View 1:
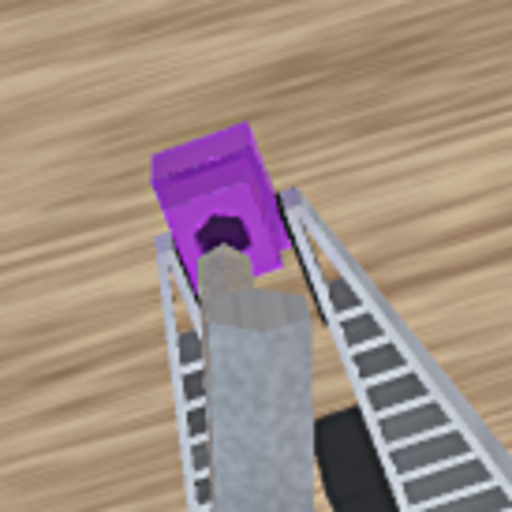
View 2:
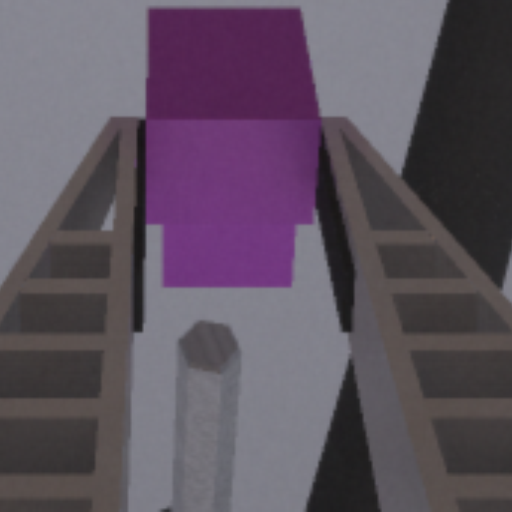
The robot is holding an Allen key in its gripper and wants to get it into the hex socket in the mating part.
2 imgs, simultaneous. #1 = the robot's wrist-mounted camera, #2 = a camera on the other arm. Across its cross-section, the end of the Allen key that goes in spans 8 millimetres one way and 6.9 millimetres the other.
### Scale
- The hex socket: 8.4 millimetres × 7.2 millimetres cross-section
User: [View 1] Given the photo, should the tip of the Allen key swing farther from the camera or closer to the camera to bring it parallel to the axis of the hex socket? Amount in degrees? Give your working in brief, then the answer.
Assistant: Tip at (224, 270)
50 mm back along its center line: (244, 454)
If it were straight, that would be at (238, 466)
The difference has a component of 11.6 px closer to the camera
At about 9.06 px/mm, that's 11.6 / 9.06 = 1.3 mm
Its tail end leans asin(1.3 / 50) = 1° that way, so its tip points farther from the camera
=> 1° closer
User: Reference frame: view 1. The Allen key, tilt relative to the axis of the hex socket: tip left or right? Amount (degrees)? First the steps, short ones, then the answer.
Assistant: Tip at (224, 270)
50 mm back along its center line: (244, 454)
If it were straight, that would be at (238, 466)
The difference has a component of 6.7 px right
At about 10.2 px/mm, that's 6.7 / 10.2 = 0.7 mm
Its tail end leans asin(0.7 / 50) = 1° that way, so its tip points left
=> 1° left
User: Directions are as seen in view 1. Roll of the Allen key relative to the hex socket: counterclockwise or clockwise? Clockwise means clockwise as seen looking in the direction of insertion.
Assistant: Clockwise
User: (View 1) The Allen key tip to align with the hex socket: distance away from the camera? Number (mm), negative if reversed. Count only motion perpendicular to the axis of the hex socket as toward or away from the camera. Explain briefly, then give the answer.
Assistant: View 1: tip at (224, 270), hex socket at (223, 239)
View 2: tip at (209, 343), hex socket at (223, 234)
Let g be the gap along the axis, d the offset away from view 1's camera, and s the offset to the right in view 1
s ≈ -0.2 mm
In view 1 it looks 4.1 mm out along the axis: 0.36 g + 0.93 d = 4.1
In view 2 it looks 12.5 mm out along the axis: 0.7 g + 0.67 d + 0.25 s = 12.5
Solving: g = 21.8 mm, d = -4.0 mm
=> 4.0
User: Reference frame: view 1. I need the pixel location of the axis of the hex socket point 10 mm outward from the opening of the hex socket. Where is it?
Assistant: (225, 265)
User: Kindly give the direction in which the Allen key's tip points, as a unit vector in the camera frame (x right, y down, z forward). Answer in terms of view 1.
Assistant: [0.01, -0.26, 0.96]
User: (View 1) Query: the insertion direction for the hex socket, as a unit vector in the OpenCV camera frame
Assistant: [0.02, -0.29, 0.96]
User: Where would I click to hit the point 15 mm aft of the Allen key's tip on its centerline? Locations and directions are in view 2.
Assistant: (205, 424)
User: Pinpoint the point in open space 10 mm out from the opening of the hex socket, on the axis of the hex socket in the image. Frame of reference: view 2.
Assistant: (221, 299)
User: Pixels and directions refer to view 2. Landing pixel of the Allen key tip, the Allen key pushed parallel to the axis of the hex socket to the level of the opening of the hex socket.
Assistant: (213, 206)
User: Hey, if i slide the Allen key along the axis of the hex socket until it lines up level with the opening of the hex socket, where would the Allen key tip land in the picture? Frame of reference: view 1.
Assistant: (219, 213)
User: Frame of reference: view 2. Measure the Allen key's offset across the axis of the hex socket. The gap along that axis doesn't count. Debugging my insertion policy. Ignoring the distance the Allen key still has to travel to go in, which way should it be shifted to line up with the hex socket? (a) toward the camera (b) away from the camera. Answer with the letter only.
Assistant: a
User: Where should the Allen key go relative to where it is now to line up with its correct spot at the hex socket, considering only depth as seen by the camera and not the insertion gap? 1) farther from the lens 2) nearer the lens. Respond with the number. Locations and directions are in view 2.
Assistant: 2
